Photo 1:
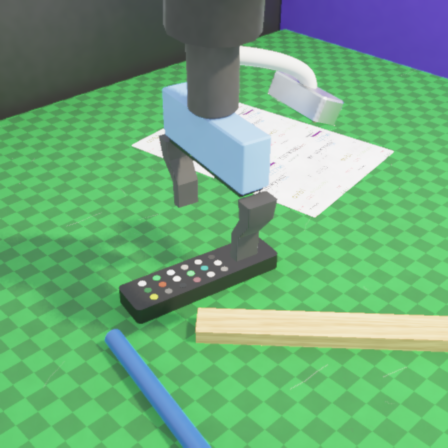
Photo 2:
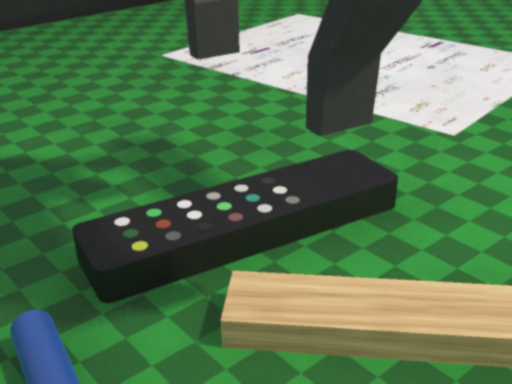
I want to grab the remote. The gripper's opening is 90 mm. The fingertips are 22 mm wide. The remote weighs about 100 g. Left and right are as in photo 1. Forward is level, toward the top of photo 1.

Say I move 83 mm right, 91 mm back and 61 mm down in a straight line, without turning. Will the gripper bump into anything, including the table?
No.
